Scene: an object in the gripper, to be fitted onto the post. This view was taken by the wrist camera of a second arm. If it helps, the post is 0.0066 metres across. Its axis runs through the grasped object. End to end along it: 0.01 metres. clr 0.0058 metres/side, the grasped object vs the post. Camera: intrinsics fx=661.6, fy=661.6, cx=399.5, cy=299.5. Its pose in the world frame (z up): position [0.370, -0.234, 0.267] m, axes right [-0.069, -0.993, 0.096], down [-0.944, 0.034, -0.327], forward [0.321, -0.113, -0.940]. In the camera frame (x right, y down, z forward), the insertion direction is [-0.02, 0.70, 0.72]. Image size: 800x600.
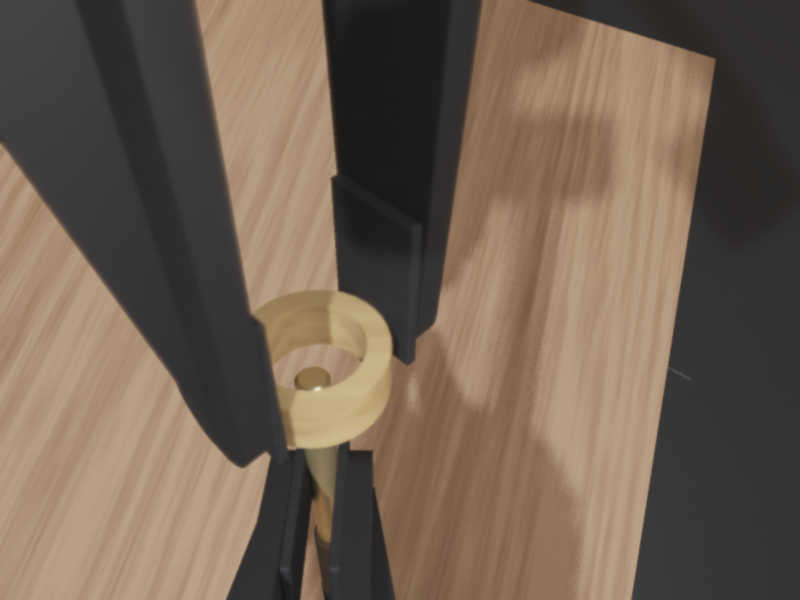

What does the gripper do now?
It's lined up and straight, so push it straight on.
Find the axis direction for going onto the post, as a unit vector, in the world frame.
[-0.43, -0.04, -0.90]
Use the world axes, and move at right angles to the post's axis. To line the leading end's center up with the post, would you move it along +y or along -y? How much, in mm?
+y, 1 mm
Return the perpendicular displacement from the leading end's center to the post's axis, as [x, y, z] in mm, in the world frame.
[1.4, 0.8, -0.7]
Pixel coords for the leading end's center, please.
x=316, y=384
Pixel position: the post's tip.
x=312, y=378
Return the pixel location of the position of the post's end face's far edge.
x=310, y=367
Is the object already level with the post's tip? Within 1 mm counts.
yes
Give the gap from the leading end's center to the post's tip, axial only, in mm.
0 mm
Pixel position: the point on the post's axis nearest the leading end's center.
x=312, y=377
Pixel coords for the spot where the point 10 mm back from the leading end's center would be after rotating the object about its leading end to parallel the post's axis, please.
x=312, y=347
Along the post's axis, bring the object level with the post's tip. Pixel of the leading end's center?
x=317, y=384
